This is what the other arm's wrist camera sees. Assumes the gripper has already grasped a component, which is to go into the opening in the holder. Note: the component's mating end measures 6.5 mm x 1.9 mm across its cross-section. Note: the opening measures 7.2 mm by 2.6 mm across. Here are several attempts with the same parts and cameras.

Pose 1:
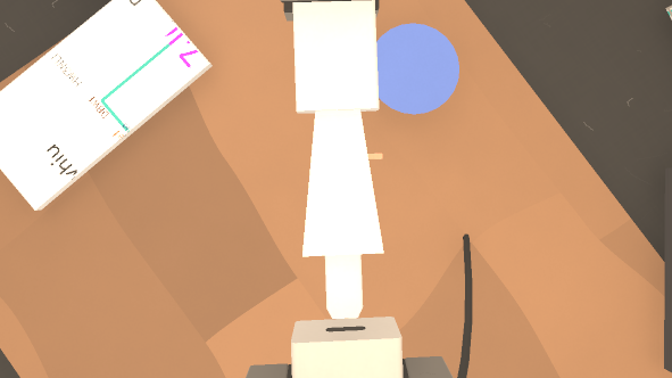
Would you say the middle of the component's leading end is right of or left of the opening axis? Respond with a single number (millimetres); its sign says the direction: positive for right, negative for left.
0.0
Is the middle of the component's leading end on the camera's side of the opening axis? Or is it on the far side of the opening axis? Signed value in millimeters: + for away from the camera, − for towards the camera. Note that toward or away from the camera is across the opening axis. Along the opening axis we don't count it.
0.0
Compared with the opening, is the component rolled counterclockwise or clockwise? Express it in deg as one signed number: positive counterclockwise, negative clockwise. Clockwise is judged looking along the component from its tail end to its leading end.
0
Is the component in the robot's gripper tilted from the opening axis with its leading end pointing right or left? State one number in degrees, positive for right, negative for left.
0
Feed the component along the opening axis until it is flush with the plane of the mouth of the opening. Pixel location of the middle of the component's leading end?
(345, 328)

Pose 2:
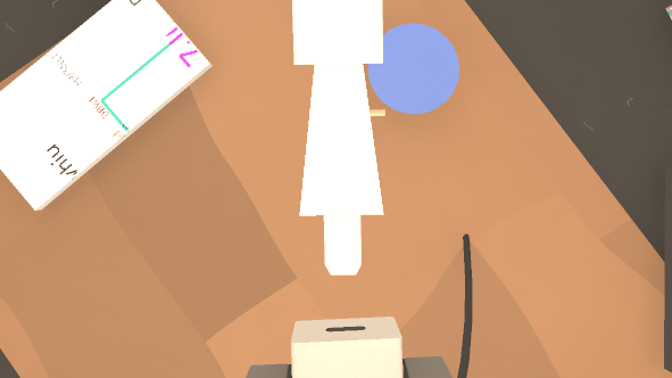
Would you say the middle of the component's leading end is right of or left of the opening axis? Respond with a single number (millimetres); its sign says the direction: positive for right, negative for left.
0.0
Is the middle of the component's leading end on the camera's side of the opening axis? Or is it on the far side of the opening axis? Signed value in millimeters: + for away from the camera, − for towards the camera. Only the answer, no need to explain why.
-1.3
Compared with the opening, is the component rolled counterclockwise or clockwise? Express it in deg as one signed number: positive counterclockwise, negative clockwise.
-3
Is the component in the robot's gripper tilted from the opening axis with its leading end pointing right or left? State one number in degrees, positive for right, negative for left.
-1
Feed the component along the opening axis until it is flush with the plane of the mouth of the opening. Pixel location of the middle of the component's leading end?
(345, 330)

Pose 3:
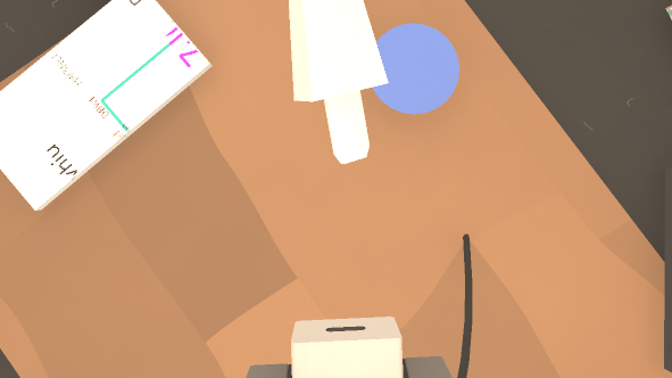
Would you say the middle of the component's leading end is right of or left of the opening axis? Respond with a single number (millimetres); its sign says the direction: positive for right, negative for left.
+2.5
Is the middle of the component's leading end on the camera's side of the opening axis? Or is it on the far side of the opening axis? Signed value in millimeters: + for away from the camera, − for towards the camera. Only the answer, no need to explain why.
-8.8
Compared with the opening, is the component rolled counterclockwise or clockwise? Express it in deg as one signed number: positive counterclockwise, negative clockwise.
+27
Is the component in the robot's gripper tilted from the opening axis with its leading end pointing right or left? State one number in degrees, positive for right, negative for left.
+8
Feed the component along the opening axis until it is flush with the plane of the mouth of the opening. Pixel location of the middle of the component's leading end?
(360, 343)

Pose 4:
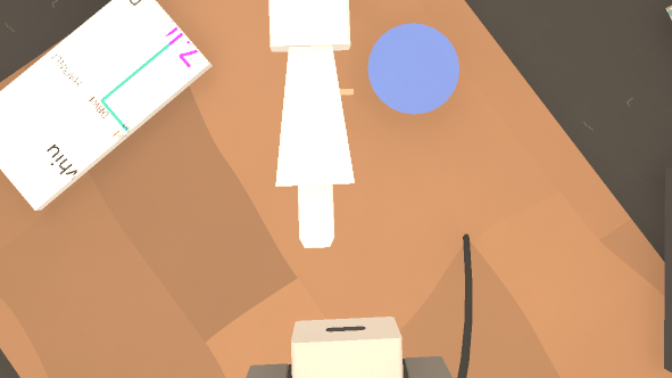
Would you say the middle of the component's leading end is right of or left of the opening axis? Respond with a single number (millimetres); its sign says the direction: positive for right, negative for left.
-4.6
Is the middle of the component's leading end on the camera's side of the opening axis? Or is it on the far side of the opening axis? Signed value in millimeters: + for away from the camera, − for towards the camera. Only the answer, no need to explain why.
+3.2
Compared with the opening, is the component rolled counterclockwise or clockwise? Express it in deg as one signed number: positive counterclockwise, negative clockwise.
+2
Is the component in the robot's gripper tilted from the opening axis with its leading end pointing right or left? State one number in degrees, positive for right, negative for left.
0
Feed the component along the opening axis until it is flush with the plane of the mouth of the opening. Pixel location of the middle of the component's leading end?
(320, 325)

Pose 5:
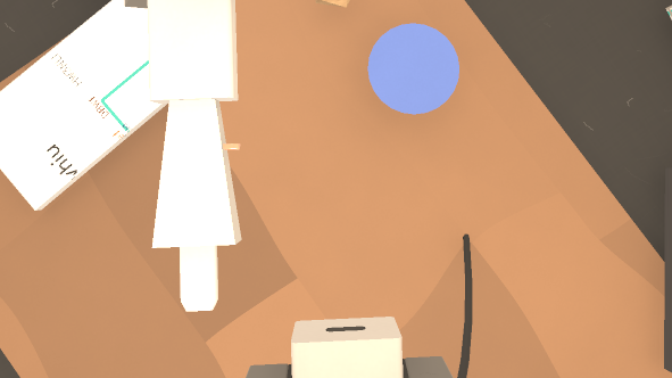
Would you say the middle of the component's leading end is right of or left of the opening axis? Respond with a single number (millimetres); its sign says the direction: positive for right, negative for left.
-25.4
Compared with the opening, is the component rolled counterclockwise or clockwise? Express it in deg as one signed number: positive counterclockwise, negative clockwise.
-1
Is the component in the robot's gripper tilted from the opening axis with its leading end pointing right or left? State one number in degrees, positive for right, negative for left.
0
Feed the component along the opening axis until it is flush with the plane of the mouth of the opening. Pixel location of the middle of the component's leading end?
(200, 337)

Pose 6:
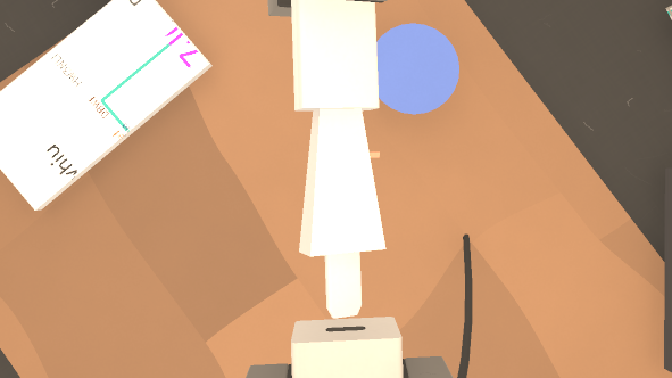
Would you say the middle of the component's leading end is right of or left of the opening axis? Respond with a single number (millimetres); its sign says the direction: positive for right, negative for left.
-0.1
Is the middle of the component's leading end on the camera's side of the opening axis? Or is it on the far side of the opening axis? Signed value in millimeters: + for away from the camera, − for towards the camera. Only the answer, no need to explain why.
0.0
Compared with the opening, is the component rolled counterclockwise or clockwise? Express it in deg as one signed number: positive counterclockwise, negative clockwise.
+20
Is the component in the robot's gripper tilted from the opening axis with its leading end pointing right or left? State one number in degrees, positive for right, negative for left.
0
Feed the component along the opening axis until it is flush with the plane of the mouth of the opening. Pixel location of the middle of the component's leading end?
(345, 329)

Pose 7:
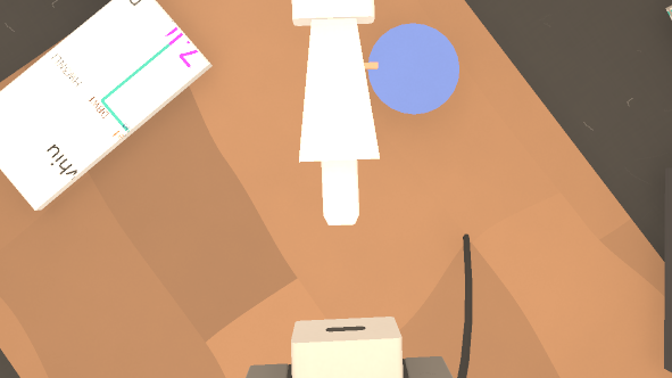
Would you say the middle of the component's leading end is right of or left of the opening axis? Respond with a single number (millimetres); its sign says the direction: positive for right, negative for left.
0.0
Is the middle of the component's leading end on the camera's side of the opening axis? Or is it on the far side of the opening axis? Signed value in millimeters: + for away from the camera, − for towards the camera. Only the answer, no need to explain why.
0.0
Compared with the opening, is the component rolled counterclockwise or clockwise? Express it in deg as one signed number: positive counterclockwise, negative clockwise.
0
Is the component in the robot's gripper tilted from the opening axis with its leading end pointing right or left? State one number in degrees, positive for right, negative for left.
0
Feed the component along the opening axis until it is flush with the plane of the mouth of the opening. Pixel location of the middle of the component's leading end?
(345, 328)

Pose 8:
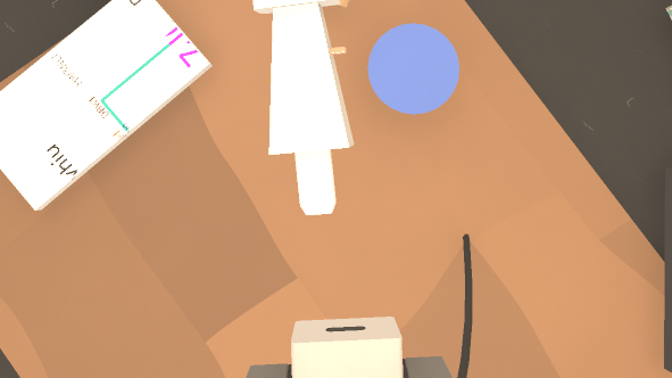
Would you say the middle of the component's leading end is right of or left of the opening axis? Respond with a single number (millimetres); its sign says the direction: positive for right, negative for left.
-4.0
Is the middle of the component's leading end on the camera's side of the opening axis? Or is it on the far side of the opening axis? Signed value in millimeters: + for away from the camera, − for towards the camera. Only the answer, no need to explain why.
-0.4
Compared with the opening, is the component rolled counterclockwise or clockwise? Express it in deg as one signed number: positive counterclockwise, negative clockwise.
-10
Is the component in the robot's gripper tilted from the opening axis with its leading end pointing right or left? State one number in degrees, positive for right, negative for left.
+4
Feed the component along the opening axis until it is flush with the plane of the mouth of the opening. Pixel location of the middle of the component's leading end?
(323, 330)
